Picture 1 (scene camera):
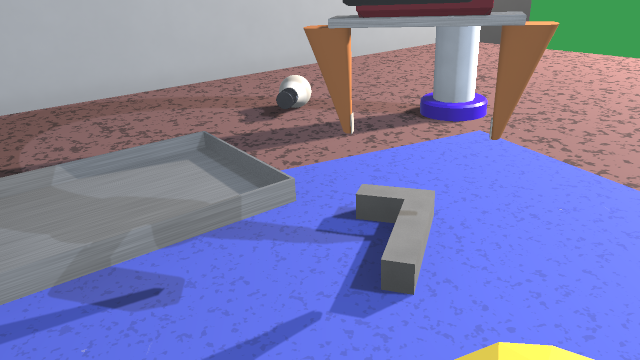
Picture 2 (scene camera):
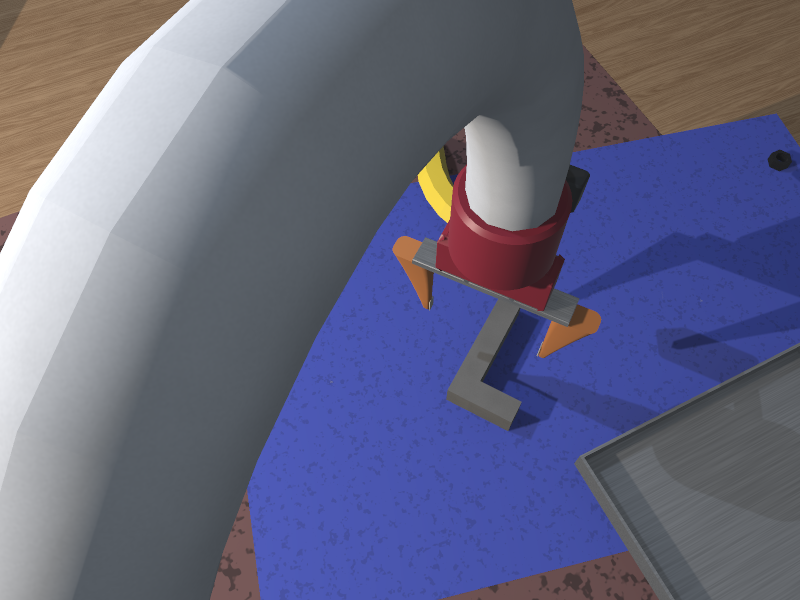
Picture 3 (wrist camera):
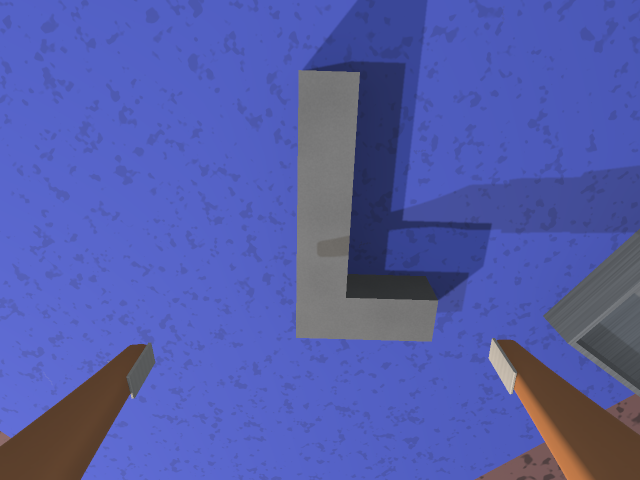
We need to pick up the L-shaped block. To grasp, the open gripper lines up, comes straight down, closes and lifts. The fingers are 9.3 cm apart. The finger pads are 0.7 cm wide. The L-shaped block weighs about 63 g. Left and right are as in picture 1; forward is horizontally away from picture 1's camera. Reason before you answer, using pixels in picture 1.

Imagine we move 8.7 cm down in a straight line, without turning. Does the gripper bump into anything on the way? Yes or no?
Path of the gripper's tip: (418, 135) to (414, 243)
Height above the table: 8.1 cm to -0.6 cm
After 8.1 cm, a finger hits the table at (353, 232).
Answer: Yes
